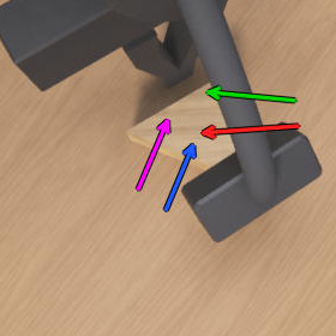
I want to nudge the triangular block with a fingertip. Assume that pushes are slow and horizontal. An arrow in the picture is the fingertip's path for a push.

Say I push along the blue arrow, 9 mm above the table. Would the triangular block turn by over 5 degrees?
No.
